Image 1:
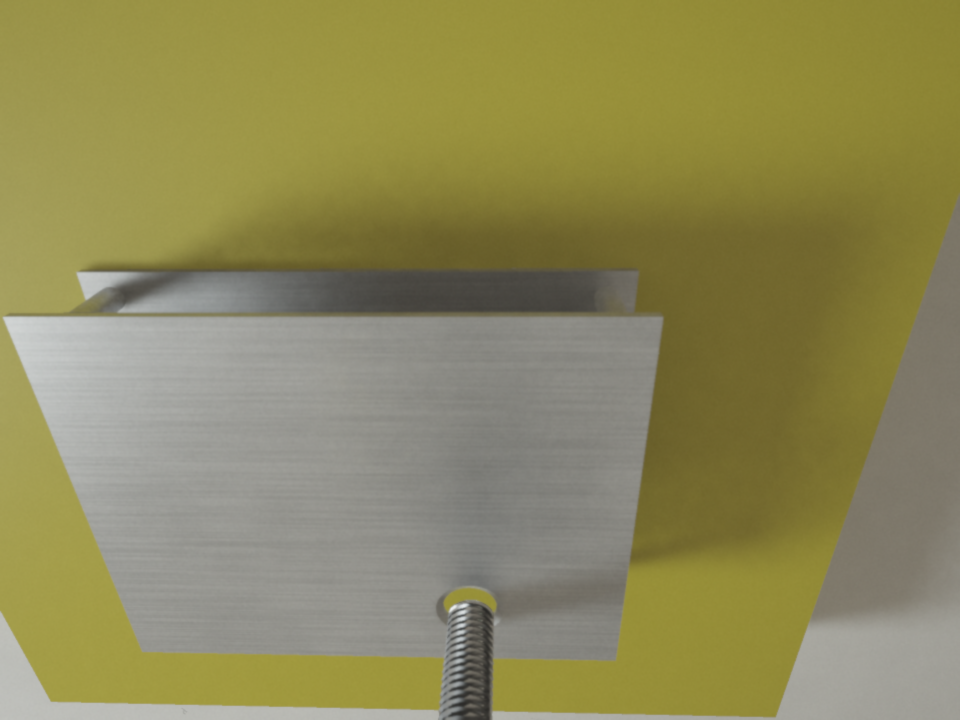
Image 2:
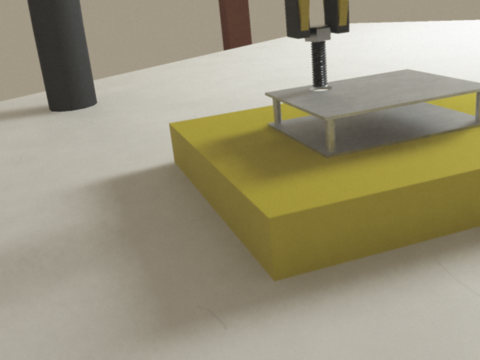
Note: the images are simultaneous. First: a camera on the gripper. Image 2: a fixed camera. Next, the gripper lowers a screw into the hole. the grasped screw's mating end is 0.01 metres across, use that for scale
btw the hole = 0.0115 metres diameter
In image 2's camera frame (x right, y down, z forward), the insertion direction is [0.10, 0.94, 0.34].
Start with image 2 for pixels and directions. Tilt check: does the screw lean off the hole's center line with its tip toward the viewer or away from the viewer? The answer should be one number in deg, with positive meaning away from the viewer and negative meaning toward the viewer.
0
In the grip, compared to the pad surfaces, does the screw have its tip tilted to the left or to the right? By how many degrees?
0°
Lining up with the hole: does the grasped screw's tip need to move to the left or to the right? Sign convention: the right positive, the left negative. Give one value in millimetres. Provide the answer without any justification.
0
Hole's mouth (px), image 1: (469, 609)
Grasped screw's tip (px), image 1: (471, 614)
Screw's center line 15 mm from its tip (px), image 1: (467, 680)
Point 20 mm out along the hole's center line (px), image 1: (465, 698)
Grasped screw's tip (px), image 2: (320, 86)
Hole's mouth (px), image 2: (320, 88)
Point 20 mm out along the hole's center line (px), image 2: (319, 57)
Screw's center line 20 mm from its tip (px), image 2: (318, 55)
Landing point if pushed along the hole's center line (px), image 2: (320, 88)
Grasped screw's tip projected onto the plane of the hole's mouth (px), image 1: (471, 609)
